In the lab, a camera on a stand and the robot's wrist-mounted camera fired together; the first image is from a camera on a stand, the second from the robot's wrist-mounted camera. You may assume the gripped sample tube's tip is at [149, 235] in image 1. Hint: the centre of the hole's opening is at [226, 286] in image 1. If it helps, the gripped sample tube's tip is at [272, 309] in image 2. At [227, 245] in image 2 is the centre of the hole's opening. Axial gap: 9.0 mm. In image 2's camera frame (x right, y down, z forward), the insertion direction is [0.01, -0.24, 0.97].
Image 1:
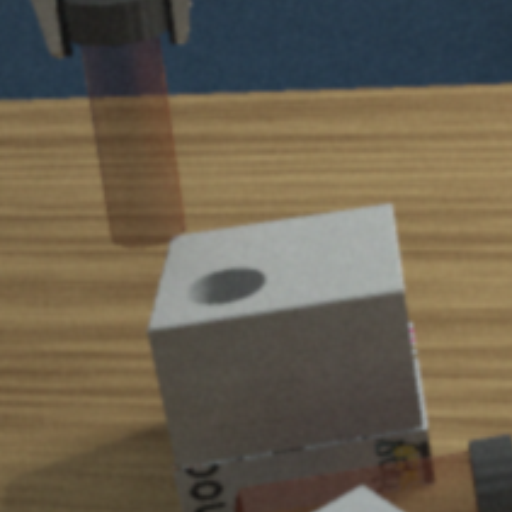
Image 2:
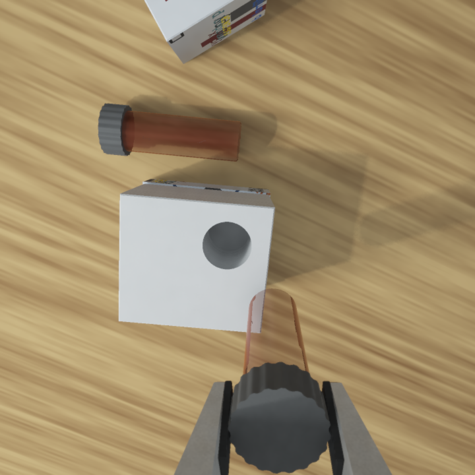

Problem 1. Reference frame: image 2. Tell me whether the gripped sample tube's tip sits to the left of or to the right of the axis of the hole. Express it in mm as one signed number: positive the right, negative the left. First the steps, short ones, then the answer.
Tip at [272, 309], hole at [227, 245]
Gap along the axis ≈ 9.0 mm
Pushed straight in, it lands at [271, 302]
Its miss has a component of 41.1 px to the right
Scale that way ≈ 1.96 px/mm
Offset = 41.1 / 1.96 = 21.0 mm
=> +21.0
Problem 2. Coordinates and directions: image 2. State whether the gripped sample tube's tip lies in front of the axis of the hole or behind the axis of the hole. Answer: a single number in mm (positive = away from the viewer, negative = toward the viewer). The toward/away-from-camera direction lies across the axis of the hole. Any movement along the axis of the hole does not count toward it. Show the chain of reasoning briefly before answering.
Image 2: tip at [272, 309], hole at [227, 245]
Image 1: tip at [149, 235], hole at [226, 286]
Let g be the gap along the axis, d the offset away from image 2's camera, and s the offset to the right in image 2
s ≈ 21.0 mm
In image 2 it looks 28.0 mm out along the axis: 0.27 g + 0.94 d - 0.2 s = 28.0
In image 1 it looks 21.4 mm out along the axis: 0.91 g + 0.42 d = 21.4
Solving: g = 8.9 mm, d = 31.7 mm
=> +31.7
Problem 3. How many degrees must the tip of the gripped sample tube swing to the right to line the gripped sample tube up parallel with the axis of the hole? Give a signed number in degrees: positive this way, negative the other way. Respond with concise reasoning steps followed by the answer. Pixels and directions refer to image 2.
Tip at [272, 309]
50 mm back along its center line: [275, 369]
If it were straight, that would be at [283, 368]
The difference has a component of 7.4 px to the left
At about 2.72 px/mm, that's 7.4 / 2.72 = 2.7 mm
Its tail end leans asin(2.7 / 50) = 3° that way, so its tip points to the right
=> -3
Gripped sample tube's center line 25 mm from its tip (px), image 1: [138, 163]
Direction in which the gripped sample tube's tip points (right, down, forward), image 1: [0.06, 0.95, 0.30]
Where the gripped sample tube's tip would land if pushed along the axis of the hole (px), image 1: [154, 260]
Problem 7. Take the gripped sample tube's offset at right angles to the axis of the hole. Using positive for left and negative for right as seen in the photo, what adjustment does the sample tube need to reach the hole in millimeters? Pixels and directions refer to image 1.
-20.2 mm
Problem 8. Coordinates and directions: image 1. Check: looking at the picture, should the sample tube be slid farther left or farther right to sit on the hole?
Farther right
